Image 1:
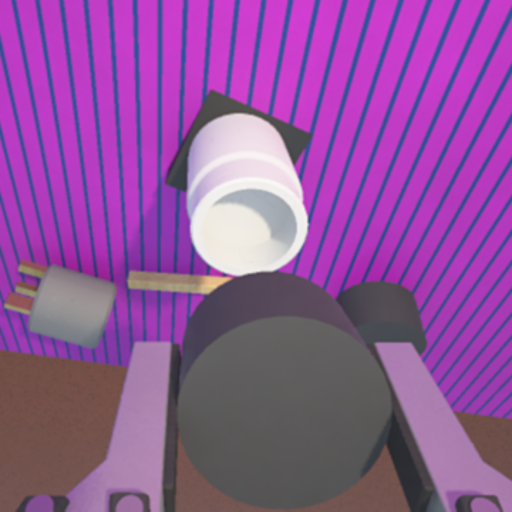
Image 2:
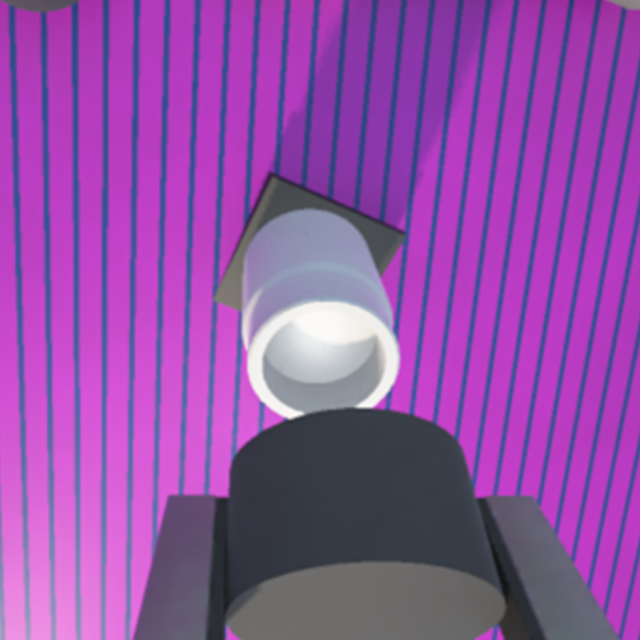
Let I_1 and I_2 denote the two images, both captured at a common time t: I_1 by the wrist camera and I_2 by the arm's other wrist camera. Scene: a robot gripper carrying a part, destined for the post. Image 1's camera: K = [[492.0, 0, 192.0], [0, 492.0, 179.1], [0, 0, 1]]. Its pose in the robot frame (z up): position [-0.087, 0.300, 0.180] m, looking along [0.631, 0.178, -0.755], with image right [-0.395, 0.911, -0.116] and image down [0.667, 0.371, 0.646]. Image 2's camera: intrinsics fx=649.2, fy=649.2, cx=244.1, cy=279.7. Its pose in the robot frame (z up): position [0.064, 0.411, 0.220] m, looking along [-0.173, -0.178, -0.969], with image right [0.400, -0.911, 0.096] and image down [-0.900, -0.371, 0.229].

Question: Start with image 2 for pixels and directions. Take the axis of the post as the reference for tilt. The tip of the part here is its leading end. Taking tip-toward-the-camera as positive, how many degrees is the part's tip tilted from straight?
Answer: 17 degrees
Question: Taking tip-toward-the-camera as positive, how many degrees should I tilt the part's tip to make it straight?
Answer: -17 degrees
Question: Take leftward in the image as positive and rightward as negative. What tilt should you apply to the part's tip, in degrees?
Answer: 3°
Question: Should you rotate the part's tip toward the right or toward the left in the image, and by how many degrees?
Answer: Toward the left, 3°
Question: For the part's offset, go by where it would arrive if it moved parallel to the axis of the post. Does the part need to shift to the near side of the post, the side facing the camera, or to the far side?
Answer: far
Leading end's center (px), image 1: [267, 352]
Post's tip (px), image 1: [249, 230]
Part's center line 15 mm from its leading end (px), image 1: [276, 385]
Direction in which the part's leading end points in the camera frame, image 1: [0.02, -0.17, 0.98]
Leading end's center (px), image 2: [345, 474]
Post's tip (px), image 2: [323, 365]
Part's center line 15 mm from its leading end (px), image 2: [354, 552]
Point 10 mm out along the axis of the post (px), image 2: [327, 388]
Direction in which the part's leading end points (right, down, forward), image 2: [0.00, -0.69, 0.72]
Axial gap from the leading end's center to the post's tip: 47.1 mm
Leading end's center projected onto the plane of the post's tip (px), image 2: [322, 342]
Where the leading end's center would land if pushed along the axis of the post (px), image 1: [250, 248]
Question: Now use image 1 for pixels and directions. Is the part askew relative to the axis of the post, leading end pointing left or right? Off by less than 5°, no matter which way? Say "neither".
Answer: neither
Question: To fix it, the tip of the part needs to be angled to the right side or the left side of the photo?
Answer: It needs to be angled to the right side.
